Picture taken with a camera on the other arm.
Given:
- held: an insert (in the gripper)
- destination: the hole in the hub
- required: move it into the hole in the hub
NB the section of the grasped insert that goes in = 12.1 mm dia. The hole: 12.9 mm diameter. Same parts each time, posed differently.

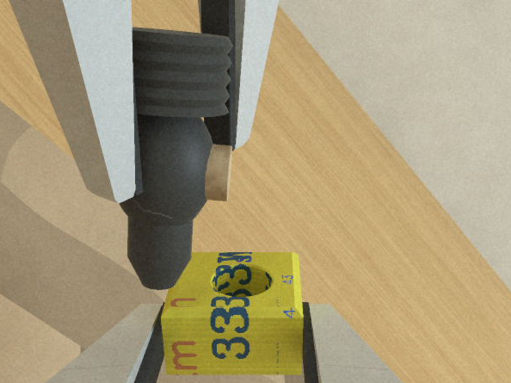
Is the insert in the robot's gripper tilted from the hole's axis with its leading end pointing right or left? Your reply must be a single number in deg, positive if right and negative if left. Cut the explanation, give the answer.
-6.2
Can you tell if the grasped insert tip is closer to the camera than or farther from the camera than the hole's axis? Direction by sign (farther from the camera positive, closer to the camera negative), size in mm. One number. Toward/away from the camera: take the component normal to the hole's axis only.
-10
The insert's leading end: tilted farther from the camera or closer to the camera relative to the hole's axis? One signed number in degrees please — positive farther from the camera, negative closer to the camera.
-8.4
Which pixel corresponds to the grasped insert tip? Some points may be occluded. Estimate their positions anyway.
(158, 283)
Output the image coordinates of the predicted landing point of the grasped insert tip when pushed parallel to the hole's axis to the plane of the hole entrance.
(161, 310)

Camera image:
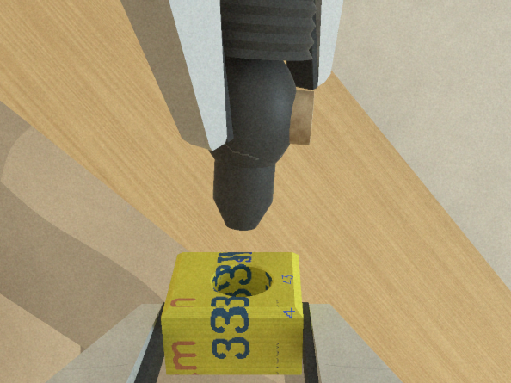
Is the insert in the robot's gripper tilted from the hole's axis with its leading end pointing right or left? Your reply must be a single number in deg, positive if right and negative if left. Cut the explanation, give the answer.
-4.7
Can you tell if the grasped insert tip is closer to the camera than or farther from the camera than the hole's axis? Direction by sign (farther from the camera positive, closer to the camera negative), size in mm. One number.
0
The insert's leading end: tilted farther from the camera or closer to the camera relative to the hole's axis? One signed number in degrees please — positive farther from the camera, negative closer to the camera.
-7.0
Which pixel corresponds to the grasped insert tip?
(241, 225)
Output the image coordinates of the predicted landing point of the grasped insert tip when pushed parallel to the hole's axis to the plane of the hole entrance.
(242, 280)

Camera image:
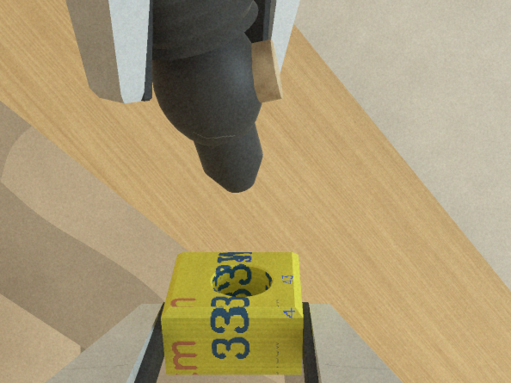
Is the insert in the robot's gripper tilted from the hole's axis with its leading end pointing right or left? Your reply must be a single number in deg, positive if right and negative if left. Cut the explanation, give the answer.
12.4
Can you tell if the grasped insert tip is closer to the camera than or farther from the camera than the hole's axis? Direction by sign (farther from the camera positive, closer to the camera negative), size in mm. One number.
2
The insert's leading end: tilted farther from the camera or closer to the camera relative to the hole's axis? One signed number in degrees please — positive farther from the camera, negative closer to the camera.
15.3
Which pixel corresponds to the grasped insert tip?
(239, 182)
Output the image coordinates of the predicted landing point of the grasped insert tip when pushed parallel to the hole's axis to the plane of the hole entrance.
(241, 275)

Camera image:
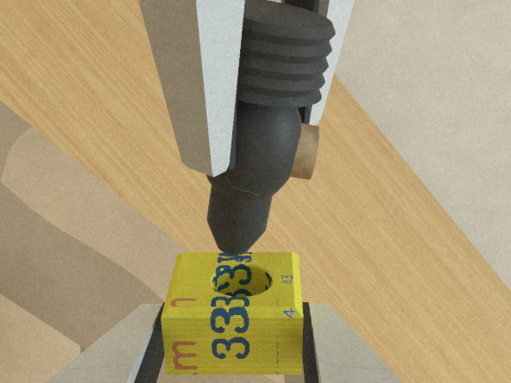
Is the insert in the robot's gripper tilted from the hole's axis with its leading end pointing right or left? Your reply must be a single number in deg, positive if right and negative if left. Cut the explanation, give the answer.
-9.8
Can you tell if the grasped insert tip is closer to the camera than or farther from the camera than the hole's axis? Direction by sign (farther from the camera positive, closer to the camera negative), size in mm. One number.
-2
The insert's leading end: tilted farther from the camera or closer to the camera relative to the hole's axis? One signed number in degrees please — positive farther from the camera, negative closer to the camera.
2.2
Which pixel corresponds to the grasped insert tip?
(232, 246)
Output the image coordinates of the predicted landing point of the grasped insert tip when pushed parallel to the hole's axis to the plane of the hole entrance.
(233, 285)

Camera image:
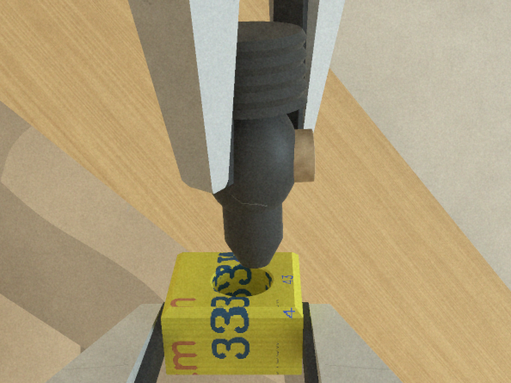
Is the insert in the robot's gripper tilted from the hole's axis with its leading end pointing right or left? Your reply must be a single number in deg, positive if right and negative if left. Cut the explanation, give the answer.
1.9
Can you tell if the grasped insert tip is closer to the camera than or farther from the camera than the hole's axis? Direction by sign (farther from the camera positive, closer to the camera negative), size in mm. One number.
-1
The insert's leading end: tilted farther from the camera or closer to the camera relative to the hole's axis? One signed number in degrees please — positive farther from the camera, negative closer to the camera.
-0.7
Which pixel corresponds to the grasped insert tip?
(255, 261)
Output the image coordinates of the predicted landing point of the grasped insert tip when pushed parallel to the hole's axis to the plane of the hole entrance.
(255, 280)

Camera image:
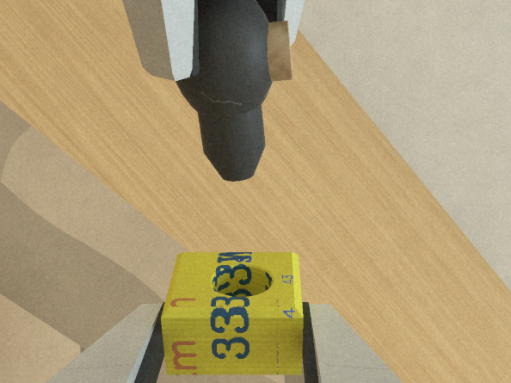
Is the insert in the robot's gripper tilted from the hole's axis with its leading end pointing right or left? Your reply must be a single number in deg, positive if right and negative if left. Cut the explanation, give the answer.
5.4
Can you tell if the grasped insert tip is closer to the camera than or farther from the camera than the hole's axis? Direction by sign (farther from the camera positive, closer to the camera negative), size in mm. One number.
0
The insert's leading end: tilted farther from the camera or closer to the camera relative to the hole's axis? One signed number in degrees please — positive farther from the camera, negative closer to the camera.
-2.1
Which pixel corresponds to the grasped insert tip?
(238, 175)
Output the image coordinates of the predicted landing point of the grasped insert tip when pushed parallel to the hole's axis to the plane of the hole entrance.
(240, 279)

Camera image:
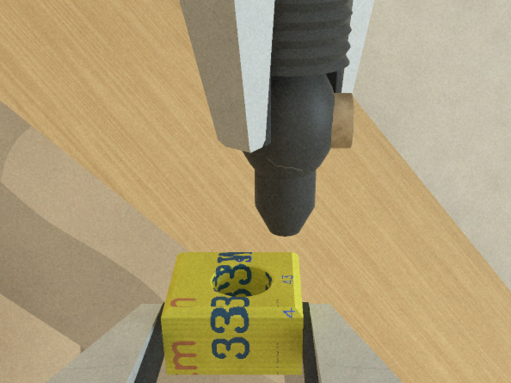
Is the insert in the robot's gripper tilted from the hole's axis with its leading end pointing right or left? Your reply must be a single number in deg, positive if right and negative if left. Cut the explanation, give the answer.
0.0
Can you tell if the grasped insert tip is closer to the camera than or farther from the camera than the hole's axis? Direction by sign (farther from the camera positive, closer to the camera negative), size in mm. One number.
-1
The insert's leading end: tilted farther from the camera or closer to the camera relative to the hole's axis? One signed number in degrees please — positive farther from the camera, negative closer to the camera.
0.0
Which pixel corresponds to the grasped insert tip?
(284, 229)
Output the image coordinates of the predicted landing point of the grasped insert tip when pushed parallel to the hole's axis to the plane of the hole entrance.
(284, 280)

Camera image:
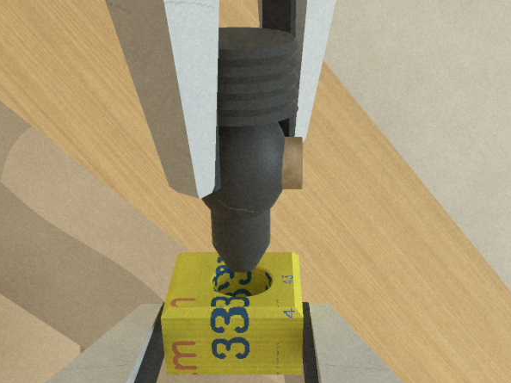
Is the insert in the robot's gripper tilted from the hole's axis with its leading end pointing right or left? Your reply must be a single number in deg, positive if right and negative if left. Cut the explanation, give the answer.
0.0
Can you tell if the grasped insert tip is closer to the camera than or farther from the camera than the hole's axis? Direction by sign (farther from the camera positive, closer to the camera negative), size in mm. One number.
0
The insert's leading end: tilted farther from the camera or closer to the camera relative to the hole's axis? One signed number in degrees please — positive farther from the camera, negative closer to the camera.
0.0
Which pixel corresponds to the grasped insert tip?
(241, 264)
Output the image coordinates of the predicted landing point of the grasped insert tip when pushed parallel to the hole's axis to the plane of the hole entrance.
(242, 279)
